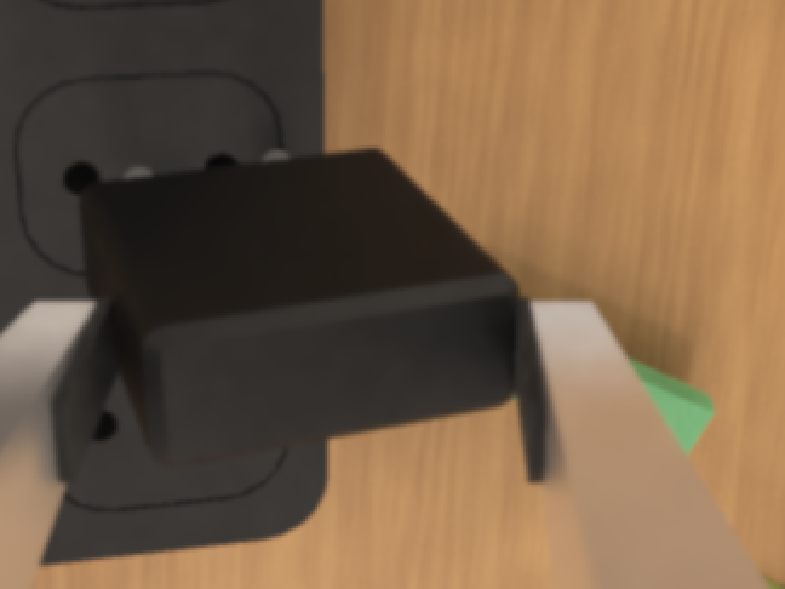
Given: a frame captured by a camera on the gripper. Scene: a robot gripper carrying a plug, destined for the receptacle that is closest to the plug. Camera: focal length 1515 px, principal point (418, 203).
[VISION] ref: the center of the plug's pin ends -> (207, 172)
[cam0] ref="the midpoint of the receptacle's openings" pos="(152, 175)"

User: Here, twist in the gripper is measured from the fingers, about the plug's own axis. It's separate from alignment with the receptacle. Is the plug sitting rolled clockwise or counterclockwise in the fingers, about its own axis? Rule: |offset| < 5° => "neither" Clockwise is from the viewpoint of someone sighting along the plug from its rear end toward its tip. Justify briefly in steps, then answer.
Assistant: Across its tip, its midline runs from (122, 183) to (289, 162)
Square in the fingers, that would run from (122, 182) to (289, 162)
So it's rolled about 0°
=> neither

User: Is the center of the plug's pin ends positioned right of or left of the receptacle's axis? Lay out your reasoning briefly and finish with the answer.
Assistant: Tip at (207, 172), receptacle at (152, 175)
Gap along the axis ≈ 2.3 mm
Pushed straight in, it lands at (205, 166)
Its miss has a component of 53.7 px right
Scale that way ≈ 7.36 px/mm
Offset = 53.7 / 7.36 = 7.3 mm
=> right

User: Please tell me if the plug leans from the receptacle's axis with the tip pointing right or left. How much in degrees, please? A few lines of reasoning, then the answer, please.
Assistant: Tip at (207, 172)
50 mm back along its center line: (309, 324)
If it were straight, that would be at (251, 331)
The difference has a component of 58.7 px right
At about 9.39 px/mm, that's 58.7 / 9.39 = 6.3 mm
Its rear end leans asin(6.3 / 50) = 7° that way, so its tip points left
=> left, 7°

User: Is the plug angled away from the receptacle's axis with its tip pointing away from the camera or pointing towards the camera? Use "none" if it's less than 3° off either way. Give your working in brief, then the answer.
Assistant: Tip at (207, 172)
50 mm back along its center line: (309, 324)
If it were straight, that would be at (251, 331)
The difference has a component of 8.5 px away from the camera
At about 8.36 px/mm, that's 8.5 / 8.36 = 1.0 mm
Its rear end leans asin(1.0 / 50) = 1° that way, so its tip points towards the camera
=> none

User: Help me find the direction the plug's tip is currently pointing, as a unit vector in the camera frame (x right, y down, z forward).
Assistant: [-0.34, -0.34, 0.87]

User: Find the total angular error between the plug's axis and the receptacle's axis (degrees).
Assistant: 7°
